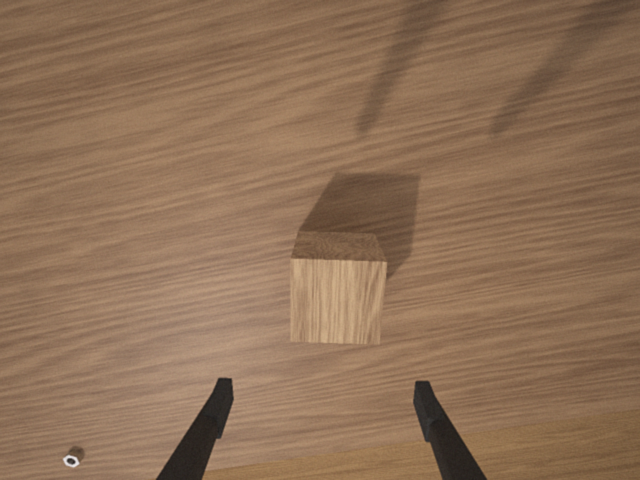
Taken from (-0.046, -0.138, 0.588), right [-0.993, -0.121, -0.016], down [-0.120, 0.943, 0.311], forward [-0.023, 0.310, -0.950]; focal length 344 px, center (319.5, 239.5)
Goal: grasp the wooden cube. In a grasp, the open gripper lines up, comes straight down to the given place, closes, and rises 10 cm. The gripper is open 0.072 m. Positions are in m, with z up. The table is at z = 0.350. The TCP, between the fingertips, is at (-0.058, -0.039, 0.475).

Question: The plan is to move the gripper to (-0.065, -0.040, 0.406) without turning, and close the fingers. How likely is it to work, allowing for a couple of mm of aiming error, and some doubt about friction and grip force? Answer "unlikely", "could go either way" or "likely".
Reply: could go either way
